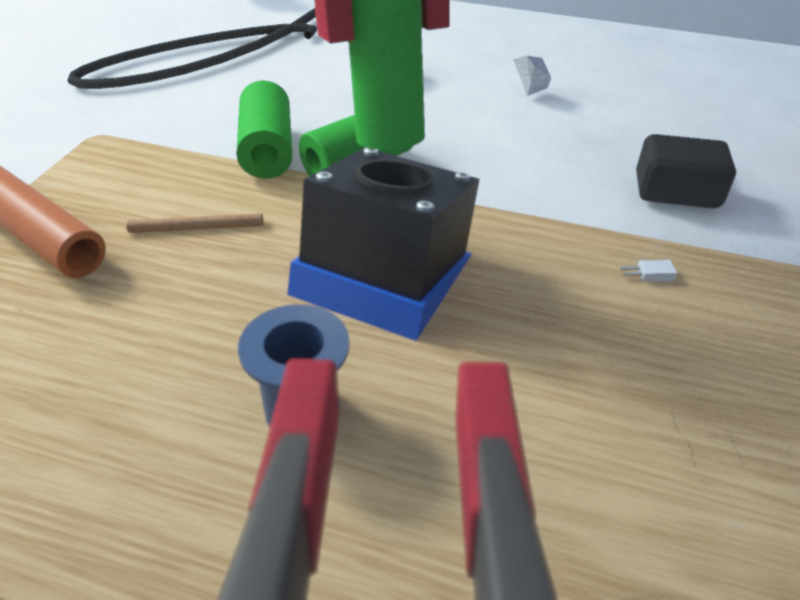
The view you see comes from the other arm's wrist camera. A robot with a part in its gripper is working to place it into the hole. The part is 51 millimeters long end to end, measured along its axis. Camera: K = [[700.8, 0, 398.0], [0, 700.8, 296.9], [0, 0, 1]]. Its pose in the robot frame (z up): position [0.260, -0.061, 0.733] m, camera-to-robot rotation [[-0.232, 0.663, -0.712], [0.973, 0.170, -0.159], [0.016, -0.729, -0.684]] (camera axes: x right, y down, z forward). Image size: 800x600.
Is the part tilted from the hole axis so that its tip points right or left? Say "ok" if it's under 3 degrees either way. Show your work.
Tip at (390, 137)
30 mm back along its center line: (386, 55)
If it were straight, that would be at (400, 55)
The difference has a component of 14.7 px left
At about 2.84 px/mm, that's 14.7 / 2.84 = 5.2 mm
Its tail end leans asin(5.2 / 30) = 10° that way, so its tip points right
Answer: Right
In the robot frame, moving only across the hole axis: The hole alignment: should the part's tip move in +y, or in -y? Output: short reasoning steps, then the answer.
Move right ≈ 3.2 mm, along [-0.17, 0.98, -0.10]
Move away from the camera ≈ -3.6 mm, along [-0.95, -0.19, -0.23]
y: 3.2 × 0.98 + -3.6 × -0.19 = 3.8 mm
Answer: +y
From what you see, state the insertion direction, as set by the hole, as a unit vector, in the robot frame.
[0.24, -0.05, -0.97]
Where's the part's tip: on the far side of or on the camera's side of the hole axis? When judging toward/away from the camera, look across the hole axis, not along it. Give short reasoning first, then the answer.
Tip at (390, 137), hole at (394, 173)
Gap along the axis ≈ 12.4 mm
Pushed straight in, it lands at (387, 168)
Its miss has a component of 3.3 px away from the camera
Scale that way ≈ 0.9 px/mm
Offset = 3.3 / 0.9 = 3.7 mm
Answer: Far side
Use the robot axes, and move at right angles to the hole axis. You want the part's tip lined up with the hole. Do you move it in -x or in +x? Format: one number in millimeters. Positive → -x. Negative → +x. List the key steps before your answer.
Move right ≈ 3.2 mm, along [-0.17, 0.98, -0.10]
Move away from the camera ≈ -3.6 mm, along [-0.95, -0.19, -0.23]
x: 3.2 × -0.17 + -3.6 × -0.95 = 2.9 mm
Answer: -2.9
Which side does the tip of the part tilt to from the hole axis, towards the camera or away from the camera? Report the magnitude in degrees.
Away, 3 degrees
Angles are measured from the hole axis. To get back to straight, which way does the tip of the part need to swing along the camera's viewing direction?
Toward the camera
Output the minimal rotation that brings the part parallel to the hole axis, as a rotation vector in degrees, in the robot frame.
[-9, -5, -2]
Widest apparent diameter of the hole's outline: 69 px
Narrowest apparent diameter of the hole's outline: 24 px
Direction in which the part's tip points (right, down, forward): [0.05, 0.84, 0.54]
